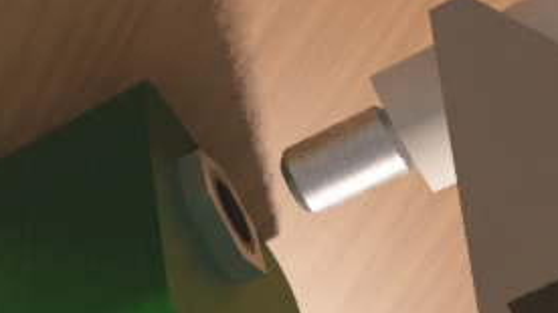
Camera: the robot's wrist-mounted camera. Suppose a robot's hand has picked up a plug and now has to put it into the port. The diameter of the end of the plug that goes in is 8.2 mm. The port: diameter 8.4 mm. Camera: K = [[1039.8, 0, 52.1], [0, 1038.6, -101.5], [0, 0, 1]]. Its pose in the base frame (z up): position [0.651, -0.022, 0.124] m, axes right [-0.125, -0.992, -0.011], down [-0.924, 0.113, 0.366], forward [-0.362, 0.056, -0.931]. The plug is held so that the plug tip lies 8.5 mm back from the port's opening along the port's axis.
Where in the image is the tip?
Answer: [291, 186]

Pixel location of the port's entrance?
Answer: [232, 210]

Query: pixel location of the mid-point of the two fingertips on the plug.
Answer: [482, 67]

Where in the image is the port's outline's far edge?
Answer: [238, 207]

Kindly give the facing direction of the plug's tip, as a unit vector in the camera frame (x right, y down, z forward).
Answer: [-0.84, 0.50, 0.23]

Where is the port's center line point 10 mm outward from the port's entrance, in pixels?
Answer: [305, 174]

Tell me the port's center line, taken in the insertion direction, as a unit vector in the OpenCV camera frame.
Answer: [-0.84, 0.50, 0.21]

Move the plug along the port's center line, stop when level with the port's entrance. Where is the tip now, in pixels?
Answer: [227, 218]

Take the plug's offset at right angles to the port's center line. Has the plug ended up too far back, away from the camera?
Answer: No

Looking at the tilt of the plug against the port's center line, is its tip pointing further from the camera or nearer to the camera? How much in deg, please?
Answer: further, 1.1°

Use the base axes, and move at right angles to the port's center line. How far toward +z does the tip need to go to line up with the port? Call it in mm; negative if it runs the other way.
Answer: -3.9

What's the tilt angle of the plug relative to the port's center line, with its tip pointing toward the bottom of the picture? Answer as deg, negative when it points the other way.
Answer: -0.6

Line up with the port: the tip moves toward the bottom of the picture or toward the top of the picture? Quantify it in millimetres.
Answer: up, 0.6 mm

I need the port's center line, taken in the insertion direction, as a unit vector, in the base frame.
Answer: [-0.43, 0.90, 0.00]

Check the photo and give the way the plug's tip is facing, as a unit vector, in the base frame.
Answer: [-0.43, 0.90, -0.02]
